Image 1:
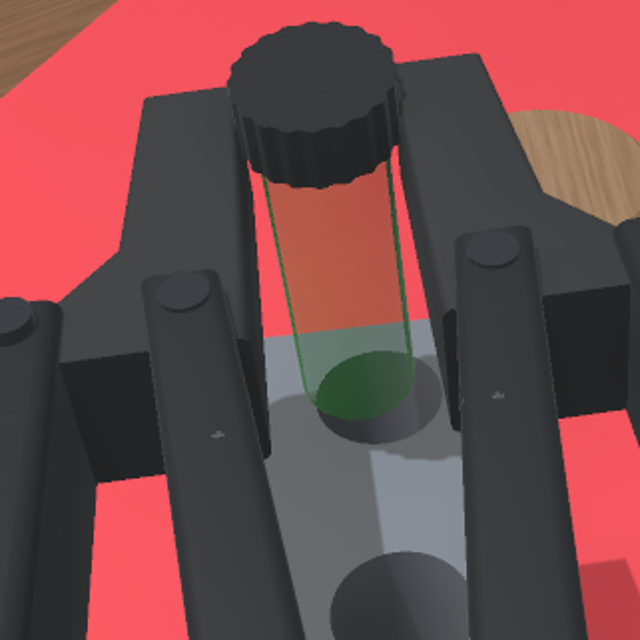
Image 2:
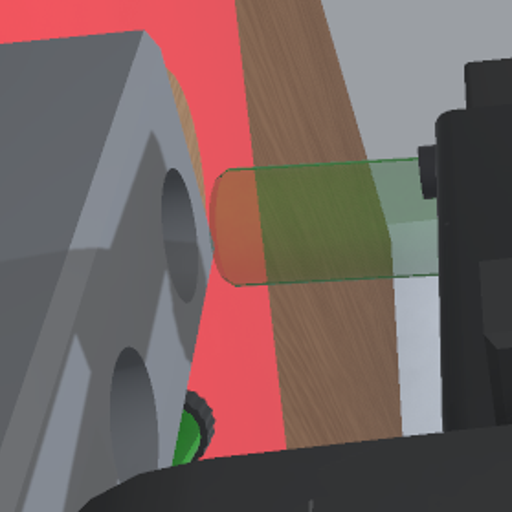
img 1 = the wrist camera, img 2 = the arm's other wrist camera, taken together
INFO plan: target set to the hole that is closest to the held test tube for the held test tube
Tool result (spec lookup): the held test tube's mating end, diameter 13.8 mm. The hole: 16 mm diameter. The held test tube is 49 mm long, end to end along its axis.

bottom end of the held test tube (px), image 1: (359, 378)
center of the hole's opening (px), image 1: (378, 396)
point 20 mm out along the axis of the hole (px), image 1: (364, 278)
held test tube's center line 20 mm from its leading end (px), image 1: (342, 268)
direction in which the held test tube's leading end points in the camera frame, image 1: [0.10, 0.72, 0.69]
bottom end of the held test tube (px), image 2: (226, 228)
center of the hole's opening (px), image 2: (180, 235)
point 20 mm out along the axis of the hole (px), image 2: (351, 217)
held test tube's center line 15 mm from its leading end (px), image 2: (354, 220)
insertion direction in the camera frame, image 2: [-0.99, 0.11, -0.04]
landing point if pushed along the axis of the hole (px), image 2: (173, 233)
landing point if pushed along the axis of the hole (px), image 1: (363, 412)

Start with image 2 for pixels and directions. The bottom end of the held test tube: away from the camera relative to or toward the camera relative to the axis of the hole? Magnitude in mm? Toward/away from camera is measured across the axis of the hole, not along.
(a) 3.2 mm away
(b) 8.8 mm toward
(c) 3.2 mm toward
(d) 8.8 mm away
c

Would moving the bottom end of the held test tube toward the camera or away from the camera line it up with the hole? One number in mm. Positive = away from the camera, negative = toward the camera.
3.2

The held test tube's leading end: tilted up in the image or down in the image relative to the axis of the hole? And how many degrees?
2.7° up

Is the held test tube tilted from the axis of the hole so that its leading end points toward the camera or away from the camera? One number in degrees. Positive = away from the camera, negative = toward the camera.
5.2
